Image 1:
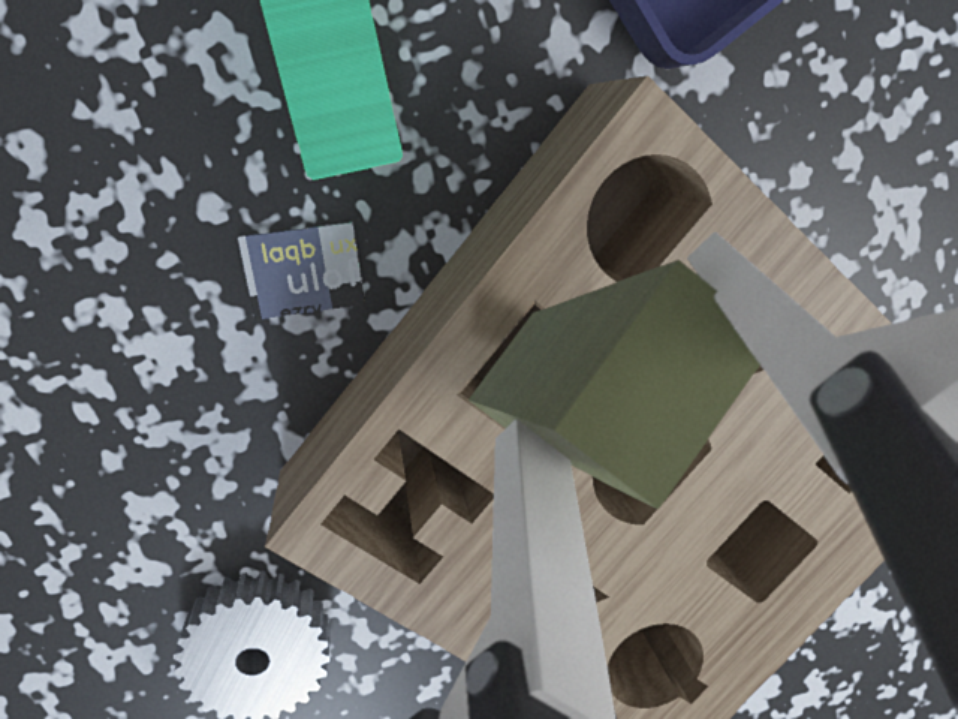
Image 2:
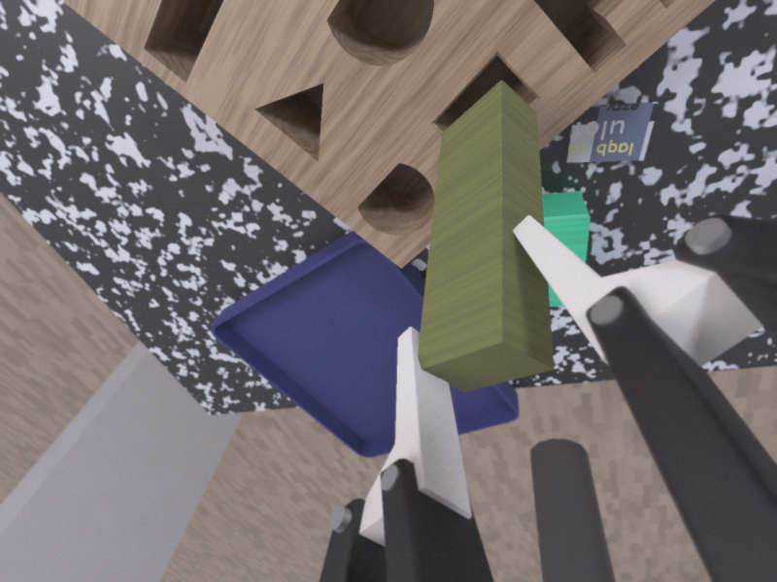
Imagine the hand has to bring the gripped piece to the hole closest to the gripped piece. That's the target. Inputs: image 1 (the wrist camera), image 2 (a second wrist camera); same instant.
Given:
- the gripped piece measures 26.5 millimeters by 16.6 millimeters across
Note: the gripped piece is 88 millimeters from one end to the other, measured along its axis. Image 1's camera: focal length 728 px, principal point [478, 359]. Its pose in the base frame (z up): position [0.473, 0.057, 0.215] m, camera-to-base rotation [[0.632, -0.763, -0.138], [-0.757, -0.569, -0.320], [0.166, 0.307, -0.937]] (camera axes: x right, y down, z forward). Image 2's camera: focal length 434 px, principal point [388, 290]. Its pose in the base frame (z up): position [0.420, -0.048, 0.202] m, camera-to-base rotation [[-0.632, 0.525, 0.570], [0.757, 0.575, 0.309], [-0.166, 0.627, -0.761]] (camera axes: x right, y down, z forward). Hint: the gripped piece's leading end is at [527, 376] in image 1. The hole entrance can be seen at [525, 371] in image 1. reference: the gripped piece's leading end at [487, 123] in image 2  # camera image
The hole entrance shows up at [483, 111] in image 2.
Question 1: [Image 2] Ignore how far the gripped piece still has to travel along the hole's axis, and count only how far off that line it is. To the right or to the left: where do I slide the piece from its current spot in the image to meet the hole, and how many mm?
To the left, 1.2 mm
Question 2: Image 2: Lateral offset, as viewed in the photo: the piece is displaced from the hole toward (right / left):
Right
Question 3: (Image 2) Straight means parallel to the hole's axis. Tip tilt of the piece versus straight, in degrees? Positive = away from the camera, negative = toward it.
-19°
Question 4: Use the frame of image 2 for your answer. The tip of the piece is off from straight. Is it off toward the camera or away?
toward
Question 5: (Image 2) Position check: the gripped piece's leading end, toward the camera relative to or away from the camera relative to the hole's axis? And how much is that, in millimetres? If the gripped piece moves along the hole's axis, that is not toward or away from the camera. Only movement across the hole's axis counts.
1.6 mm away
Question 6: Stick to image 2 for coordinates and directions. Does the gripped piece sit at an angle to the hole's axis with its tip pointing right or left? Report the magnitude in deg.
1° right
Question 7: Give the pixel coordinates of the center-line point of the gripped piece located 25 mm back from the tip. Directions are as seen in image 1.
[551, 378]
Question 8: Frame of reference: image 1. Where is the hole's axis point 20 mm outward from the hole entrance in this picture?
[545, 399]
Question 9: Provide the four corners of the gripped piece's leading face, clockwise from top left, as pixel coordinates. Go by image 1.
[532, 313], [585, 353], [522, 440], [468, 400]
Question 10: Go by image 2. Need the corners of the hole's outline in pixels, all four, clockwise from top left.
[497, 55], [536, 98], [471, 159], [433, 123]
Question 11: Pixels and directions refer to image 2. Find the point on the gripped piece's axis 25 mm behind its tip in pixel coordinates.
[485, 176]
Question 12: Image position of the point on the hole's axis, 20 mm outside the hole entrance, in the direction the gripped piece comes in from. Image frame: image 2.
[483, 131]
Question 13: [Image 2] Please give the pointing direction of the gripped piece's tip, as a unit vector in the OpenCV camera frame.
[0.13, -0.84, 0.52]
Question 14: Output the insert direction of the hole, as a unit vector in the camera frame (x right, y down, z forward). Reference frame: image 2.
[0.17, -0.63, 0.76]
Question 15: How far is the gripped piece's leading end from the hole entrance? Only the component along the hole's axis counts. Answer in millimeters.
7.6 mm
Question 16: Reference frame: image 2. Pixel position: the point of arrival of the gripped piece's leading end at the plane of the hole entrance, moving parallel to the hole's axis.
[487, 115]
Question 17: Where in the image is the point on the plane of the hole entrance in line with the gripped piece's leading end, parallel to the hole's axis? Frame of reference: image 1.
[520, 366]
